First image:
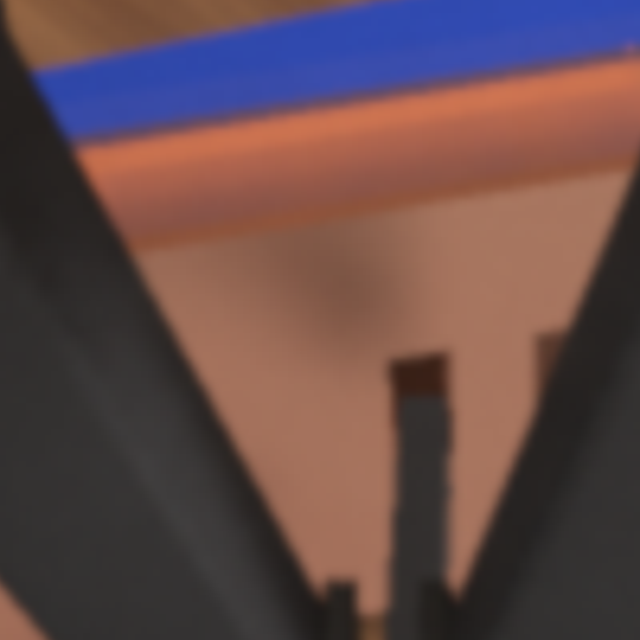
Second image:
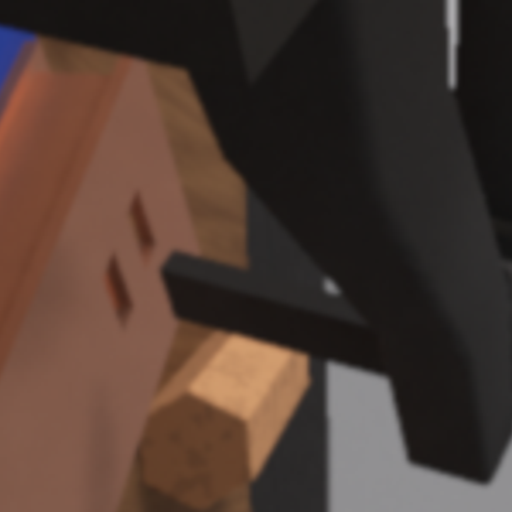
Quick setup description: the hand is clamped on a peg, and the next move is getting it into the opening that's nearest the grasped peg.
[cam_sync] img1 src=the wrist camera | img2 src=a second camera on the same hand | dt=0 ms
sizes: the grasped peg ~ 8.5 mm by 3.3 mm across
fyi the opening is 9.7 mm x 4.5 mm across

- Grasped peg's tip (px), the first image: x=426, y=444
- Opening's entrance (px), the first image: x=421, y=408
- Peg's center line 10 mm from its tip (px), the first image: x=421, y=544
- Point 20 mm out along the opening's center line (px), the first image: x=492, y=594
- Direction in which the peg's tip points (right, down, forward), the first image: [0.00, -0.76, 0.65]
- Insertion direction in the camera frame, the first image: [-0.27, -0.72, 0.63]
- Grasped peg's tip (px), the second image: x=173, y=284
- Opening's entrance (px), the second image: x=118, y=292
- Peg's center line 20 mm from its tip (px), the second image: x=328, y=326
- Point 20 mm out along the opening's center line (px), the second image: x=283, y=299
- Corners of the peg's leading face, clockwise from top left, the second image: x=173, y=249, x=188, y=299, x=174, y=318, x=158, y=268
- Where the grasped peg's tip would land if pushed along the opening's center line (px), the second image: x=108, y=281
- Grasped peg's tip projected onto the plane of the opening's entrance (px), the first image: x=400, y=374

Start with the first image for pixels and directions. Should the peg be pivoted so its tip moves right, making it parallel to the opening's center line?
No

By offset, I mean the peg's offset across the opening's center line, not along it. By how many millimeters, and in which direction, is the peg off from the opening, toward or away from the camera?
3.6 mm toward the camera

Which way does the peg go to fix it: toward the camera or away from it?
Away from the camera, 3.6 mm.

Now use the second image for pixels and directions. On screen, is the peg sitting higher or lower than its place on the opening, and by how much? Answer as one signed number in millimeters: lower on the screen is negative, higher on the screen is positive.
+1.2 mm

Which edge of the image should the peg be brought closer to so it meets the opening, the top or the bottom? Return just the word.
bottom

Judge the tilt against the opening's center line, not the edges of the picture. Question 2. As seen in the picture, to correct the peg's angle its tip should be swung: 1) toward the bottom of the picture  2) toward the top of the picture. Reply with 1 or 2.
1
